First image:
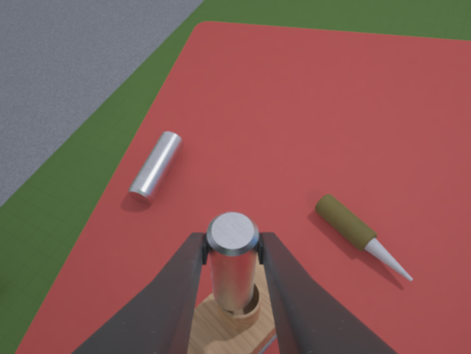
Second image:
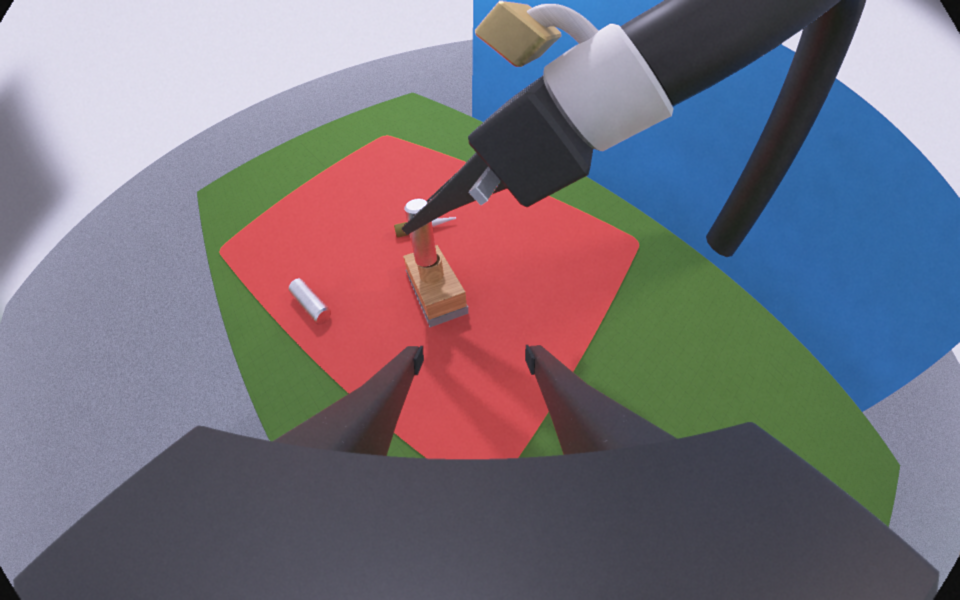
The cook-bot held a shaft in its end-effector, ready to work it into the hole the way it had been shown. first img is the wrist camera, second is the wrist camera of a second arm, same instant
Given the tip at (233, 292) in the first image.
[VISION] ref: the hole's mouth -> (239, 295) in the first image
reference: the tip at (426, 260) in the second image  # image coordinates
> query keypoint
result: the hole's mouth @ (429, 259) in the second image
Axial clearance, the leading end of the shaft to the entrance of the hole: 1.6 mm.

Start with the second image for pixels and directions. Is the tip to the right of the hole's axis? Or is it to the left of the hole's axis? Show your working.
Tip at (426, 260), hole at (429, 259)
Gap along the axis ≈ 1.6 mm
Pushed straight in, it lands at (426, 261)
Its miss has a component of 2.8 px to the left
Scale that way ≈ 1.07 px/mm
Offset = 2.8 / 1.07 = 2.6 mm
Answer: Left
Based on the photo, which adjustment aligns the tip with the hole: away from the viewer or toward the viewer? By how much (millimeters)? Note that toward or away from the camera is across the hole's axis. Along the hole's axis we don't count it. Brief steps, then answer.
The second image: tip at (426, 260), hole at (429, 259)
The first image: tip at (233, 292), hole at (239, 295)
Let g be the gap along the axis, d the offset away from the second image's camera, and s the offset to the right in the second image
s ≈ -2.6 mm
In the second image it looks -0.3 mm out along the axis: 0.77 g + 0.64 d = -0.3
In the first image it looks -3.4 mm across the axis (right is positive): 0.82 d + 0.57 s = -3.4
Solving: g = 1.6 mm, d = -2.3 mm
Answer: 2.3 mm away
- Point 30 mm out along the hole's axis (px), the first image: (240, 269)
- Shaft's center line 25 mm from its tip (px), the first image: (232, 271)
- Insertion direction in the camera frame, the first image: [0.00, 0.64, 0.76]
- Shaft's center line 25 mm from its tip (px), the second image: (422, 239)
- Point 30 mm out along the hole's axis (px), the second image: (424, 234)
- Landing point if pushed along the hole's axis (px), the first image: (233, 293)
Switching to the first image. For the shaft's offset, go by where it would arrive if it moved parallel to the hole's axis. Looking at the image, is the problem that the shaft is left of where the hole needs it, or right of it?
It's left of it.
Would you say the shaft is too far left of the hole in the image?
Yes
